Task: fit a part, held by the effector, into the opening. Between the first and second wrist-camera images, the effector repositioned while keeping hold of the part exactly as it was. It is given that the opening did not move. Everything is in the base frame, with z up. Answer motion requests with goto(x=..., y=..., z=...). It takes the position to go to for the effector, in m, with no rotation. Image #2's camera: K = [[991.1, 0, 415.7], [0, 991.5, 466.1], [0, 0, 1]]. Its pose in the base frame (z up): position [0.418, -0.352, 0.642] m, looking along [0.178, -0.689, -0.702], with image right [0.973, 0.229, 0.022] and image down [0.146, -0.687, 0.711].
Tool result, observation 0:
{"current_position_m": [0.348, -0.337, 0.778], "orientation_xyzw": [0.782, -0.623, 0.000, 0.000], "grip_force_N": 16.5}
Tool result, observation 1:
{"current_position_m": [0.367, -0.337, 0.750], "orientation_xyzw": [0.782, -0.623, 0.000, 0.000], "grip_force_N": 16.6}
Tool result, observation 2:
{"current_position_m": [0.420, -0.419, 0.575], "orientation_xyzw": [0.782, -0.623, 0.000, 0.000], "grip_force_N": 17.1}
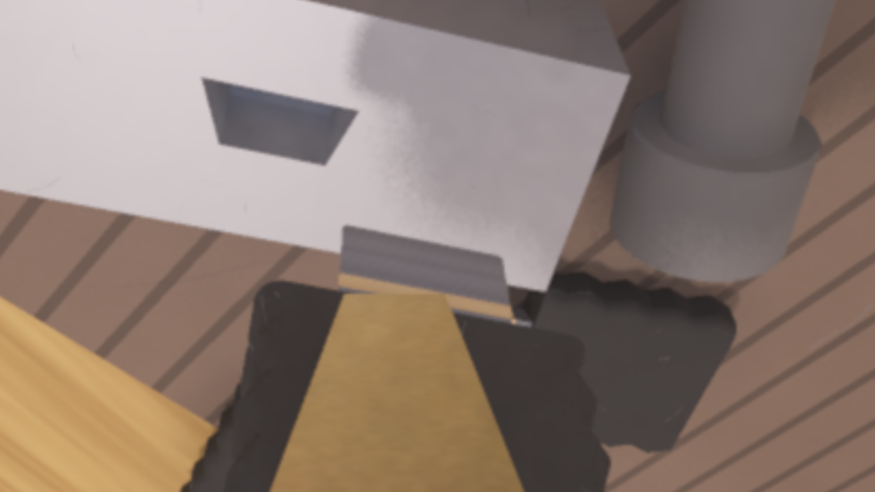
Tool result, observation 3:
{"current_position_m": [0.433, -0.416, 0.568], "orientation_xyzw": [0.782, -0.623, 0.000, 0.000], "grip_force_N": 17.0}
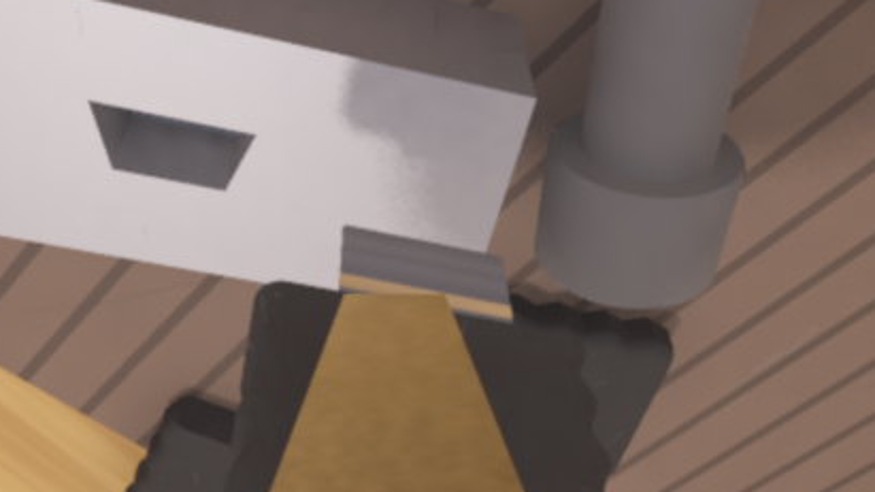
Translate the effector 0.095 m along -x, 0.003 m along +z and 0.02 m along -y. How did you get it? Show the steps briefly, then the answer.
Now at [0.433, -0.416, 0.568]
Move by [-0.095, -0.020, 0.003]
x: 0.433 - 0.095 = 0.338
y: -0.416 - 0.020 = -0.436
z: 0.568 + 0.003 = 0.571
Answer: goto(x=0.338, y=-0.436, z=0.571)
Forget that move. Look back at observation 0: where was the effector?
[0.348, -0.337, 0.778]
